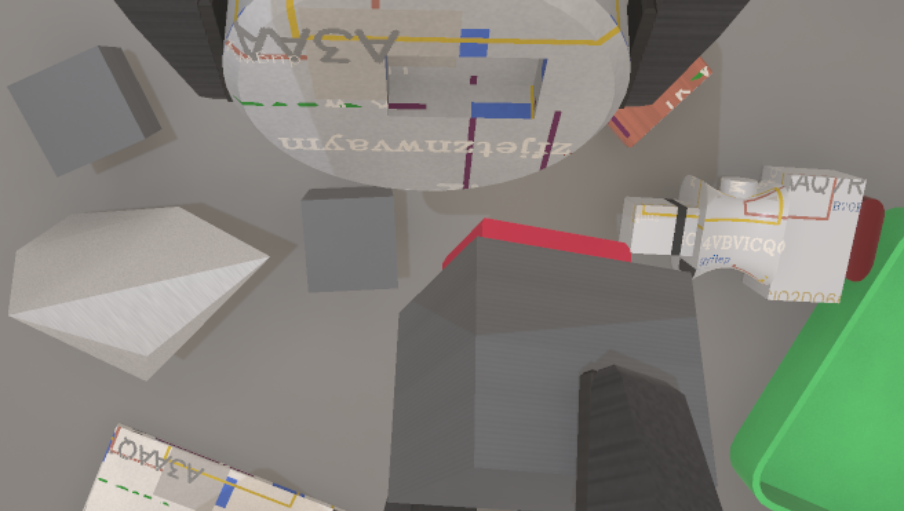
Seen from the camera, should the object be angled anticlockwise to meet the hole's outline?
Yes
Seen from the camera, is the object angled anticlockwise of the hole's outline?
No
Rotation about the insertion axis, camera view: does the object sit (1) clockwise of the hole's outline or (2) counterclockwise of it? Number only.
1
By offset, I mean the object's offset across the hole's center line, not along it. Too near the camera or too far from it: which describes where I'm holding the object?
Too near the camera.
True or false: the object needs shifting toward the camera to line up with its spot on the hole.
False
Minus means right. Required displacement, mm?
9.2 mm
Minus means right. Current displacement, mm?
-9.2 mm
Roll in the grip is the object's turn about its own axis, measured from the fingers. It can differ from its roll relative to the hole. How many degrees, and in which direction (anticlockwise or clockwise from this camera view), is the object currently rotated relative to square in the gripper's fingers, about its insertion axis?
12°, anticlockwise
